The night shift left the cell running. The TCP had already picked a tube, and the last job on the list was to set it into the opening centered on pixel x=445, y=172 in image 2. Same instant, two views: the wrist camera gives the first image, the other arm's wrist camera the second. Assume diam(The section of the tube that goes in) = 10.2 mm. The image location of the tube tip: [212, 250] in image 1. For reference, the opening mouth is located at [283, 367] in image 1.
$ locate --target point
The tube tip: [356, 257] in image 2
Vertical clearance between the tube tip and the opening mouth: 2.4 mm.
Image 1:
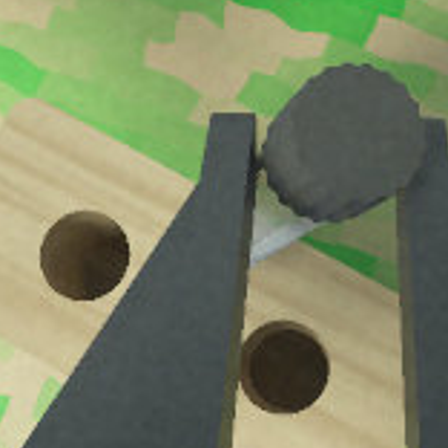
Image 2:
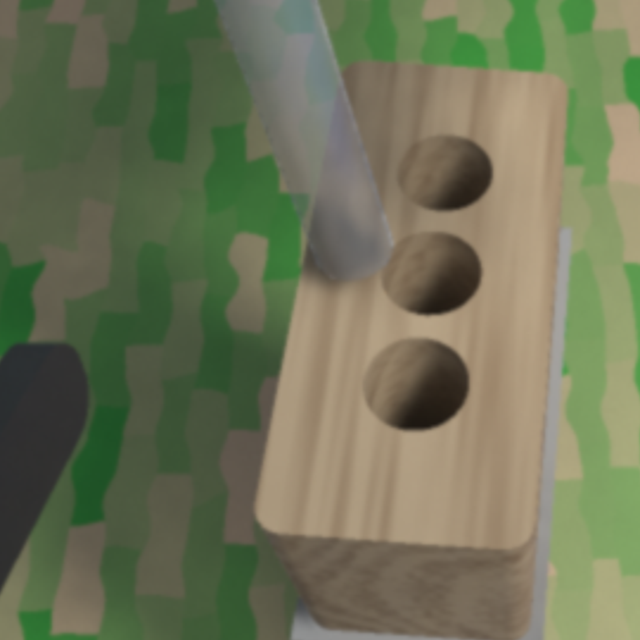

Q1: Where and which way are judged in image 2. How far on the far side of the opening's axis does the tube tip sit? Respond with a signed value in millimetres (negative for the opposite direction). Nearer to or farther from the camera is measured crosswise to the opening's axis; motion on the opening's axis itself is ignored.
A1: -14.1
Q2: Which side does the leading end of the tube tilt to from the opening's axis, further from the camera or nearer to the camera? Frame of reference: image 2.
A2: Nearer
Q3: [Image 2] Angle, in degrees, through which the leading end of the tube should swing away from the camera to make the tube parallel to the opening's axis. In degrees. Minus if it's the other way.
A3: 16
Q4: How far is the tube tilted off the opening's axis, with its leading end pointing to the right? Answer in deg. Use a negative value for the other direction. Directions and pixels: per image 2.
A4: 7
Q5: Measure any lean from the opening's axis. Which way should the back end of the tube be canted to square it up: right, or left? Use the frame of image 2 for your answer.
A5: It should be canted right.
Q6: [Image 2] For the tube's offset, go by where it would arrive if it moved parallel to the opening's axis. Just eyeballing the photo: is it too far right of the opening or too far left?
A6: It's too far left.
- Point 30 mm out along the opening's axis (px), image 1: [274, 363]
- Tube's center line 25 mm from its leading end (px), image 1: [253, 217]
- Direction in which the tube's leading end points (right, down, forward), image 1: [-0.27, 0.21, 0.94]
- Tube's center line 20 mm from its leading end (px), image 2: [310, 125]
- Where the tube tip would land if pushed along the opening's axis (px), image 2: [359, 268]
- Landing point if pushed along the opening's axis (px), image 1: [214, 252]
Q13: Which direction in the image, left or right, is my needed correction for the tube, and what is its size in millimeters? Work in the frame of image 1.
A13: Right, 10.1 mm
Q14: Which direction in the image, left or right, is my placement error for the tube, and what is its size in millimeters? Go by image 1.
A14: Left, 10.1 mm
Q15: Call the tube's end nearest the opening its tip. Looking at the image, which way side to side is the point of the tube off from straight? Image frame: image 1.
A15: Left
